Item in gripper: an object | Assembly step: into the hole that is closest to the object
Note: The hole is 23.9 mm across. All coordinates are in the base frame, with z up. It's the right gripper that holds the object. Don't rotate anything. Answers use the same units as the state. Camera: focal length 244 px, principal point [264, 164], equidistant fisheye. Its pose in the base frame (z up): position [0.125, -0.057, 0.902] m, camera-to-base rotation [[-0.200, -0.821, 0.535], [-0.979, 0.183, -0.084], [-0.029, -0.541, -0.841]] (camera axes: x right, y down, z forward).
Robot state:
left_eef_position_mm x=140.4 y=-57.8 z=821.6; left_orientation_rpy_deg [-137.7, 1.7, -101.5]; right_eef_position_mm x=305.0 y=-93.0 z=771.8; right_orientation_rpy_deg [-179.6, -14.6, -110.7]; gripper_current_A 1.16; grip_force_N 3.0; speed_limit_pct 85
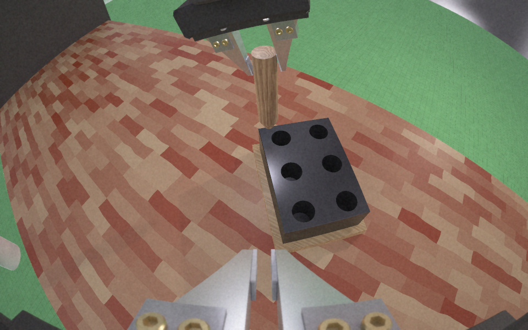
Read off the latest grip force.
3.0 N
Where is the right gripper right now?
x=305.0 y=-93.0 z=771.8
